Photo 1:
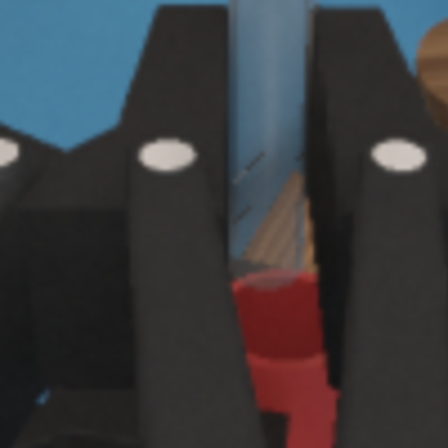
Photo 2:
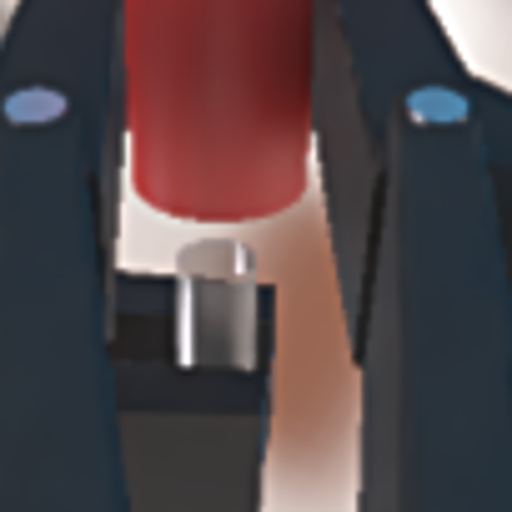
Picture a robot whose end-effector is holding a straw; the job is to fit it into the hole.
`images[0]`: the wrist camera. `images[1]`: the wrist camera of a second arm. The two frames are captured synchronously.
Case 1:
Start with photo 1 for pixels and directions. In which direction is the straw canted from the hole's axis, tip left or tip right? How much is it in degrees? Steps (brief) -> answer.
Tip at [265, 265]
30 mm back along its center line: [270, 58]
If it were straight, that would be at [270, 58]
The difference has a component of 0.0 px left
At about 8.77 px/mm, that's 0.0 / 8.77 = 0.0 mm
Its tail end leans asin(0.0 / 30) = 0° that way
So: 0°
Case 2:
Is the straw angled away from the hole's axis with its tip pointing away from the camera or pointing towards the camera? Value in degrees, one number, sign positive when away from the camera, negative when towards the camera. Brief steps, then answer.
If it were straight, the straw would be seen about 51° from end-on
It's seen about 51° from end-on
Its tail end leans 51 - 51 = 0°
So: 0
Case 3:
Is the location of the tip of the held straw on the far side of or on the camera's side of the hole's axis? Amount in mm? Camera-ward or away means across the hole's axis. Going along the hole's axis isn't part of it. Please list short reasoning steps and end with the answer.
Photo 1: tip at [265, 265], hole at [285, 317]
Photo 2: tip at [215, 258], hole at [220, 177]
Let g be the gap along the axis, d the offset away from photo 1's camera, and s the offset to the right in photo 1
s ≈ -2.9 mm
In photo 1 it looks 6.6 mm out along the axis: 0.75 g + 0.66 d + 0.01 s = 6.6
In photo 2 it looks -0.5 mm across the axis (right is positive): 1.0 d + 0.05 s = -0.5
Solving: g = 9.2 mm, d = -0.4 mm
So: 0.4 mm to the camera's side
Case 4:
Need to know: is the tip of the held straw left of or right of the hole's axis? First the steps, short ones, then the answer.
Tip at [265, 265], hole at [285, 317]
Gap along the axis ≈ 9.2 mm
Pushed straight in, it lands at [263, 318]
Its miss has a component of 21.3 px left
Scale that way ≈ 7.41 px/mm
Offset = 21.3 / 7.41 = 2.9 mm
So: Left
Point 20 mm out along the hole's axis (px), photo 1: [290, 196]
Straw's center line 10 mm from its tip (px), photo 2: [215, 328]
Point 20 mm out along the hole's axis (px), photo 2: [219, 319]
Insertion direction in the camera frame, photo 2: [-0.01, -0.94, -0.35]
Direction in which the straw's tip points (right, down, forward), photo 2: [-0.02, -0.94, -0.35]
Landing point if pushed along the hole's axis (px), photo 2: [215, 189]
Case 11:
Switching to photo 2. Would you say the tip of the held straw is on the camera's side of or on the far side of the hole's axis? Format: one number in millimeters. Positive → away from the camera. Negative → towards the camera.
-2.8
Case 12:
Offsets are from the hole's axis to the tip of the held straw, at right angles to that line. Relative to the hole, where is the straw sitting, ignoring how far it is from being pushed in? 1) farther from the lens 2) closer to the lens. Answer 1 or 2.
2
